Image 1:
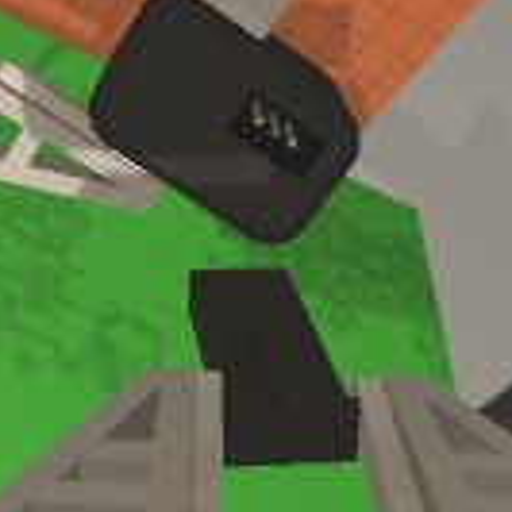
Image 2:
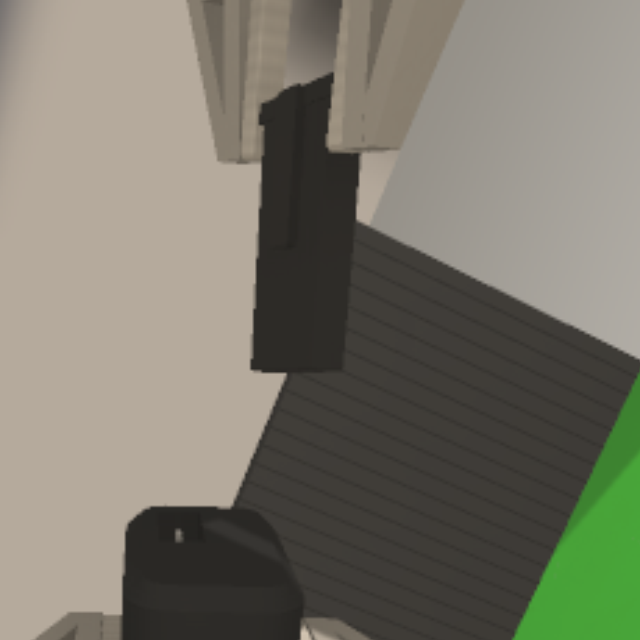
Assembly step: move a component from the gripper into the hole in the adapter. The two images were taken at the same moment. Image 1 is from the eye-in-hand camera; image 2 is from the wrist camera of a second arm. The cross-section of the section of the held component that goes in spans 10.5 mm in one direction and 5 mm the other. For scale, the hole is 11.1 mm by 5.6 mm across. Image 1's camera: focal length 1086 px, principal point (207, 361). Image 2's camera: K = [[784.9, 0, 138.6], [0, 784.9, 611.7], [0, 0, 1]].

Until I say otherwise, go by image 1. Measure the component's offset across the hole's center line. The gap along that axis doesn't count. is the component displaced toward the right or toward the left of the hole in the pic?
toward the left
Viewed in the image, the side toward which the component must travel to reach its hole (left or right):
Right
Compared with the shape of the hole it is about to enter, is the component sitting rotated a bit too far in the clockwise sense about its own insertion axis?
No
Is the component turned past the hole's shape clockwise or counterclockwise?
counterclockwise
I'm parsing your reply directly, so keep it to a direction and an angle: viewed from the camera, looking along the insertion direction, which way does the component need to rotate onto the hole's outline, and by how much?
clockwise 32.0°
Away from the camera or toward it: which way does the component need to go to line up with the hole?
toward
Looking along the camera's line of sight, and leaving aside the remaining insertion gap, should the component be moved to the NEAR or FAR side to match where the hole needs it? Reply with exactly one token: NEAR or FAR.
NEAR
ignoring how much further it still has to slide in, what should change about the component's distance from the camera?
make it closer
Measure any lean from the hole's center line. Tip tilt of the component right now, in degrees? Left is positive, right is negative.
+7.7°
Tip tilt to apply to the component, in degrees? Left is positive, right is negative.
-7.7°
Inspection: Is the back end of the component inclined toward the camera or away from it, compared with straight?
The back end is inclined 6.5° away from the camera.
